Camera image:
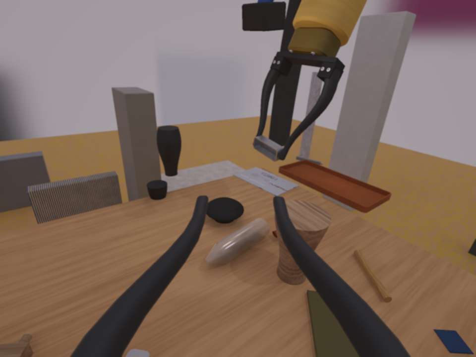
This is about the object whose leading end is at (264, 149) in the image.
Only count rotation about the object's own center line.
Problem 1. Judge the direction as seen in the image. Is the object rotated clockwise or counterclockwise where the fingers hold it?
Clockwise
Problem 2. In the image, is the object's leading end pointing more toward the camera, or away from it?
Toward
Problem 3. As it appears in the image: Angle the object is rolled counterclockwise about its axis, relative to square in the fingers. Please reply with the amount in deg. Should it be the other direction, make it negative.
-5
